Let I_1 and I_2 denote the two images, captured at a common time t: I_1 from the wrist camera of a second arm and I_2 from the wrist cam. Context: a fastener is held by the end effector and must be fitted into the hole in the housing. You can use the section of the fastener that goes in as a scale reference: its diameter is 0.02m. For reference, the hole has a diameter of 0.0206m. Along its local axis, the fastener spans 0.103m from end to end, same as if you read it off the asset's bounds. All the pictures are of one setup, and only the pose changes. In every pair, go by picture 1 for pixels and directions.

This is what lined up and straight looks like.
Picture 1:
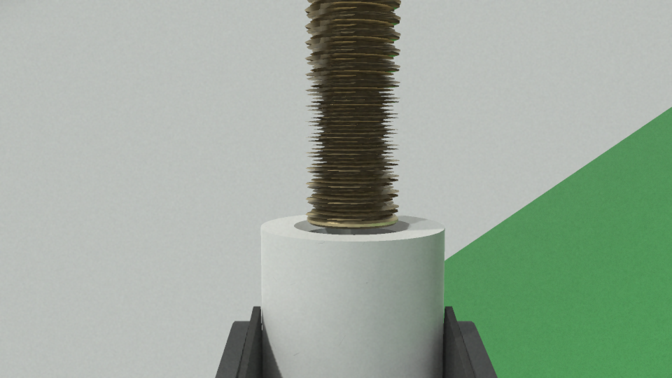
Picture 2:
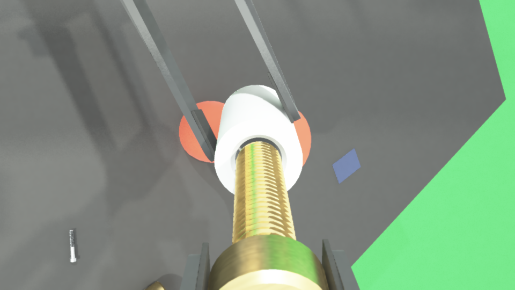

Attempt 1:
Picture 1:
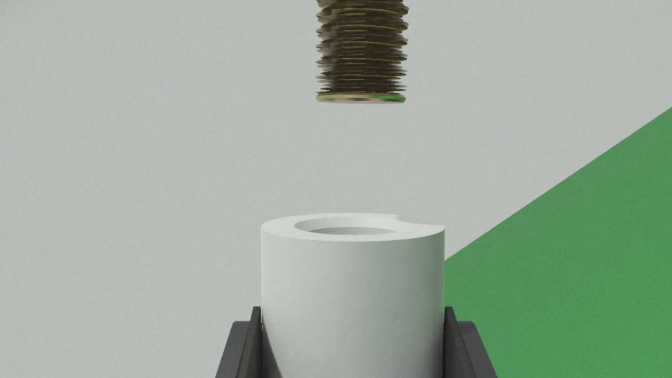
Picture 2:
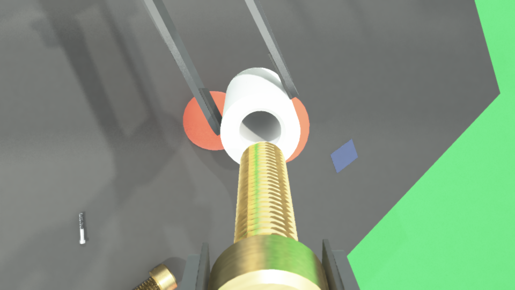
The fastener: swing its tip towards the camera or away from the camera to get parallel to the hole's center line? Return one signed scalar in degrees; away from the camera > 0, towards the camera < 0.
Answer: 0
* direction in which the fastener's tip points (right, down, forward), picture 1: [-0.02, 0.99, 0.10]
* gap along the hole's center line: 25.8 mm

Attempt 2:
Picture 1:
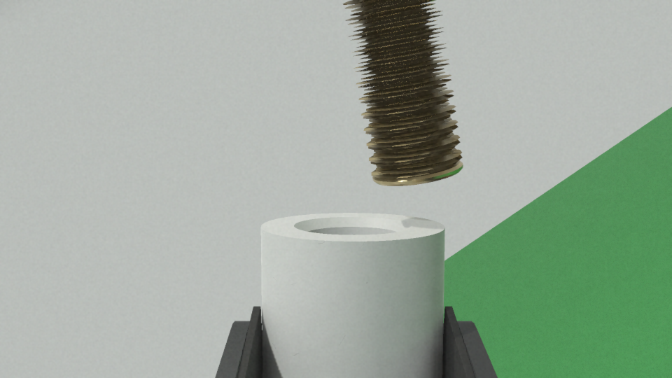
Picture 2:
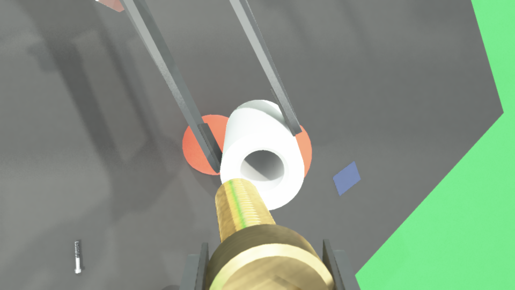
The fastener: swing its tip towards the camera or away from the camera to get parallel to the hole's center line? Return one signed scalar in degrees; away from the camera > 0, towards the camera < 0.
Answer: -8
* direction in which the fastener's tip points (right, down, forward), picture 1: [0.17, 0.96, 0.21]
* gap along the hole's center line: 10.5 mm

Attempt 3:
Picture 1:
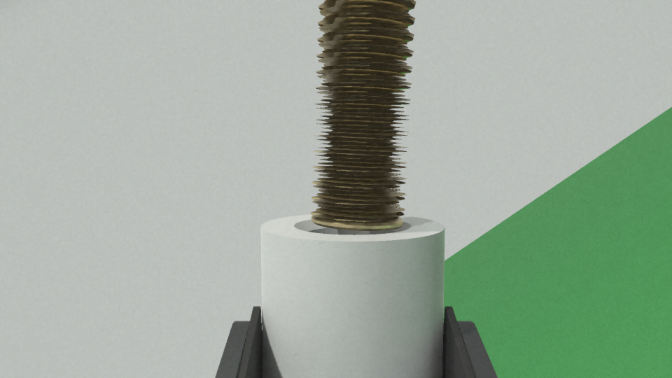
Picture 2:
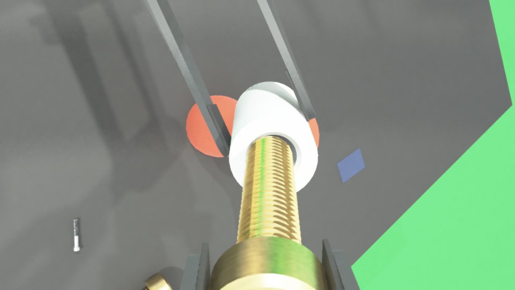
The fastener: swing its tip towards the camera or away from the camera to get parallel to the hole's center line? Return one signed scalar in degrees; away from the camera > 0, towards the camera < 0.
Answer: 0
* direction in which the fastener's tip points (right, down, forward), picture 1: [-0.04, 1.00, 0.09]
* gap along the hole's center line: 0.5 mm

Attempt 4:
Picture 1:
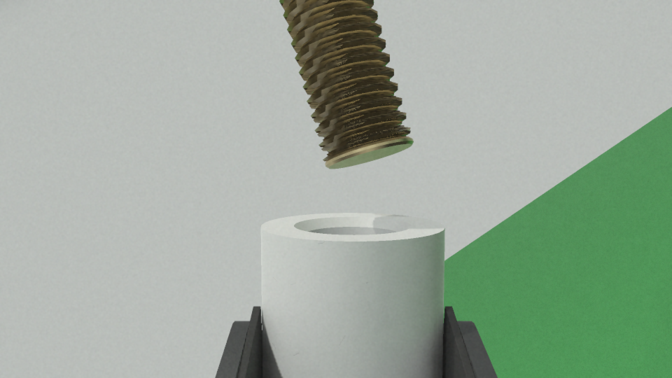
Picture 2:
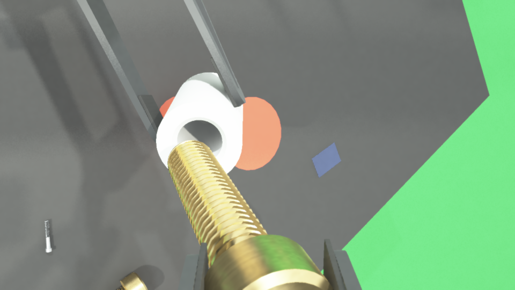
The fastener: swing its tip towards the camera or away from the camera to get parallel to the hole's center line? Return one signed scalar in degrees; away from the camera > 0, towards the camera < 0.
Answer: 9
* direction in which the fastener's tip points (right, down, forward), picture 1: [0.26, 0.96, -0.08]
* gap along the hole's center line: 14.3 mm

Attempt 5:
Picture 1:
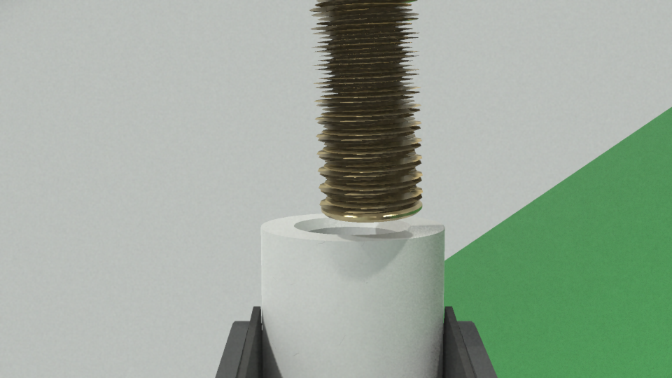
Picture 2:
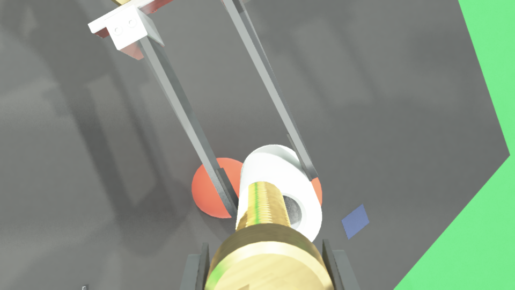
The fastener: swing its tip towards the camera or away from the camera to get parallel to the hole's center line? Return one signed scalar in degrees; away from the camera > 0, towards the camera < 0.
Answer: -6
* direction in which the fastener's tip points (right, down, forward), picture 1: [0.05, 0.98, 0.20]
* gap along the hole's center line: 4.8 mm
